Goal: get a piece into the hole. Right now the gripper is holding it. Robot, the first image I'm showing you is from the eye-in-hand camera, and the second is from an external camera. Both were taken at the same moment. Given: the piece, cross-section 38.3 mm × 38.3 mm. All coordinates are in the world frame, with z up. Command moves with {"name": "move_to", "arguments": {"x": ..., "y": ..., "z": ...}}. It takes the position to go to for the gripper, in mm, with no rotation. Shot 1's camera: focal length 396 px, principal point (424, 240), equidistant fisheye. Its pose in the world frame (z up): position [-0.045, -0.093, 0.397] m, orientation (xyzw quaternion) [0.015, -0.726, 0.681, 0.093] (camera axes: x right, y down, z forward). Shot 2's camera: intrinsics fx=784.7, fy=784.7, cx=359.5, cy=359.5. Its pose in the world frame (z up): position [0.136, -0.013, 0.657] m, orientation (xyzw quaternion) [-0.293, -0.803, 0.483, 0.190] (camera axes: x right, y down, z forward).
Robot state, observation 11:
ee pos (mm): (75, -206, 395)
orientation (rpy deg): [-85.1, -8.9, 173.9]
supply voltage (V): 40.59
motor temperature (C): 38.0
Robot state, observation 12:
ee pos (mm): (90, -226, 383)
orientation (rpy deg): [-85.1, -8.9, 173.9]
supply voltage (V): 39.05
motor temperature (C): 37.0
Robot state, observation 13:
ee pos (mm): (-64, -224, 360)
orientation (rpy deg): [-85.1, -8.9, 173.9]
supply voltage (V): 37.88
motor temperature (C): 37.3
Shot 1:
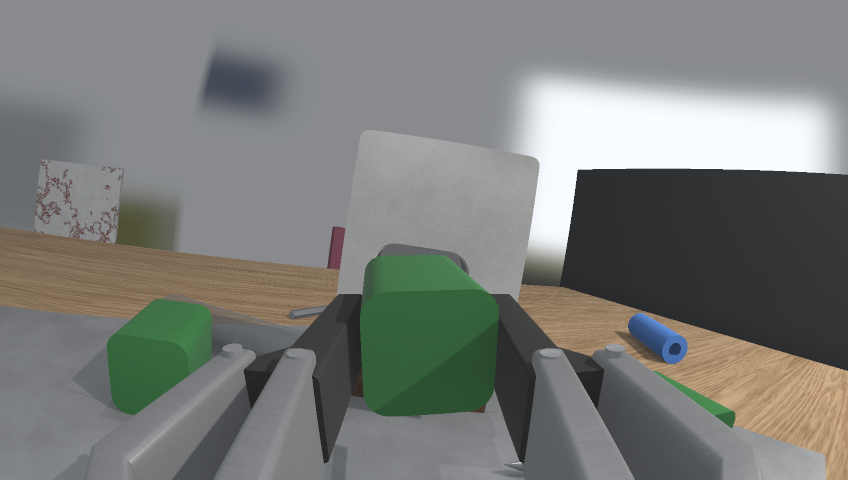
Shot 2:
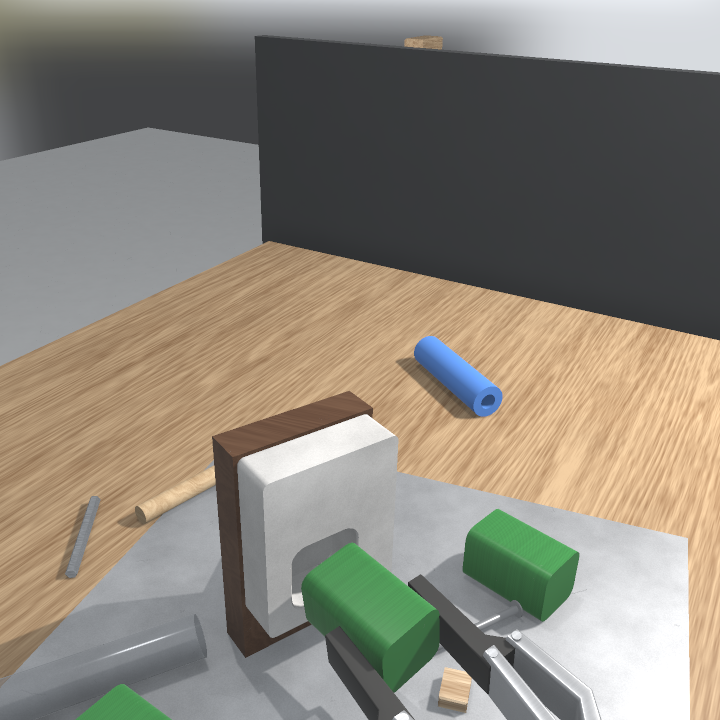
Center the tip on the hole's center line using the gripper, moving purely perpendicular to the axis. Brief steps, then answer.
Now at (-64, -224, 360)
Move by (-2, 0, 1)
x: -64 - 2 = -66
y: -224 + 0 = -224
z: 360 + 1 = 361
=> {"name": "move_to", "arguments": {"x": -66, "y": -224, "z": 361}}

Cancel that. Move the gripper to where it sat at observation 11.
{"name": "move_to", "arguments": {"x": 75, "y": -206, "z": 395}}
